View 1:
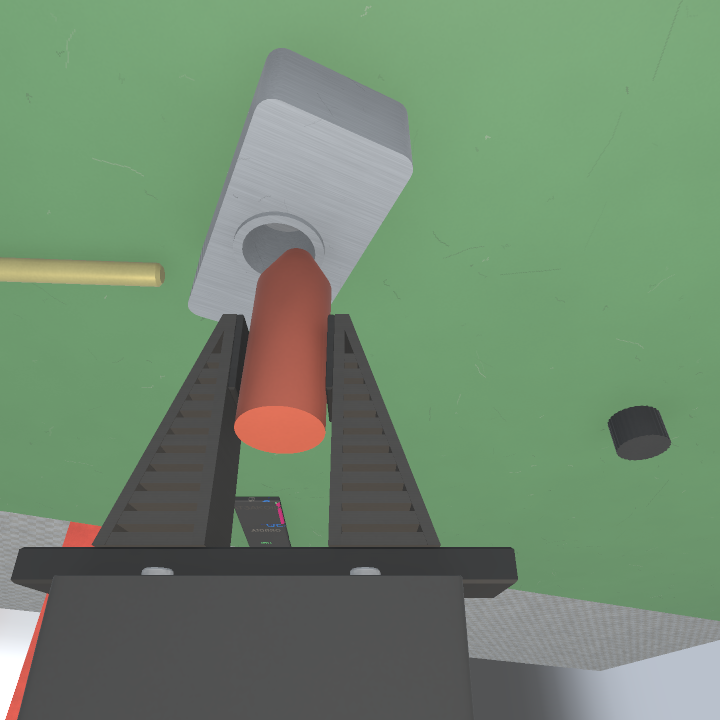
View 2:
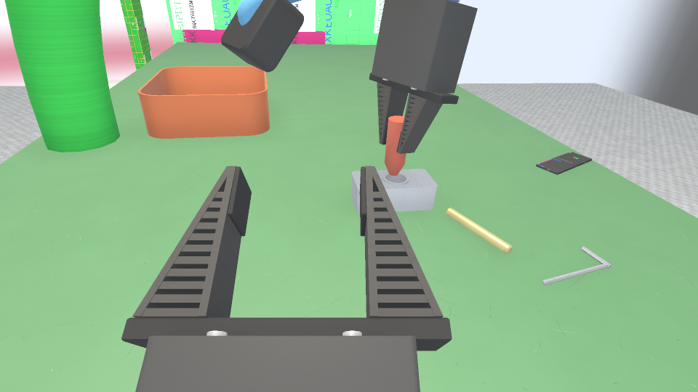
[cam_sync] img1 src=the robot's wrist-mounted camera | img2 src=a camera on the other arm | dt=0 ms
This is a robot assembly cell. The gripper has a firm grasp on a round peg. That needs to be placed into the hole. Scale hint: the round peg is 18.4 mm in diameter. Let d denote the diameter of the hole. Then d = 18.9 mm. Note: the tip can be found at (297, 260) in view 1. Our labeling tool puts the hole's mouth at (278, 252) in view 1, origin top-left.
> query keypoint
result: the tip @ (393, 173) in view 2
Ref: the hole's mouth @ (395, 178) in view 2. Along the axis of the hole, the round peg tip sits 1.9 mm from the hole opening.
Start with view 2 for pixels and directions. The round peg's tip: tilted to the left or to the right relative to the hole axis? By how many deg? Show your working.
Tip at (393, 173)
50 mm back along its center line: (399, 120)
If it were straight, that would be at (399, 120)
The difference has a component of 0.0 px to the right
At about 1.19 px/mm, that's 0.0 / 1.19 = 0.0 mm
Its tail end leans asin(0.0 / 50) = 0° that way
So: 0°

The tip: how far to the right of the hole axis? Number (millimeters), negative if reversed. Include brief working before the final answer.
Tip at (393, 173), hole at (395, 178)
Gap along the axis ≈ 1.9 mm
Pushed straight in, it lands at (393, 175)
Its miss has a component of 2.9 px to the left
Scale that way ≈ 1.11 px/mm
Offset = 2.9 / 1.11 = 2.6 mm
So: -2.6

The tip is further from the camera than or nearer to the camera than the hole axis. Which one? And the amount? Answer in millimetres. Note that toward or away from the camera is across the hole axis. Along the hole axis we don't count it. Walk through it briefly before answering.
View 2: tip at (393, 173), hole at (395, 178)
View 1: tip at (297, 260), hole at (278, 252)
Let g be the gap along the axis, d the offset away from view 2's camera, and s the offset to the right in view 2
s ≈ -2.7 mm
In view 2 it looks 3.5 mm out along the axis: 0.9 g + 0.44 d = 3.5
In view 1 it looks 4.9 mm across the axis (right is positive): 0.85 d - 0.52 s = 4.9
Solving: g = 1.9 mm, d = 4.1 mm
So: 4.1 mm further

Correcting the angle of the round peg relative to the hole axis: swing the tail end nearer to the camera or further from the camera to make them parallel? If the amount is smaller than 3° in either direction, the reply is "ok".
ok
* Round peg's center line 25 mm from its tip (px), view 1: (290, 332)
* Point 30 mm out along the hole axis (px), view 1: (267, 340)
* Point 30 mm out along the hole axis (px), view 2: (399, 147)
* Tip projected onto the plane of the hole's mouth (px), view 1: (297, 255)

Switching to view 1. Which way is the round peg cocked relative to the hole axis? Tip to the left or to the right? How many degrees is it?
0°

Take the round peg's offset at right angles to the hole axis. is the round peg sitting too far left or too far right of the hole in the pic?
too far right

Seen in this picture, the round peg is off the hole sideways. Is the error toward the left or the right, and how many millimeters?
Toward the right, 4.9 mm
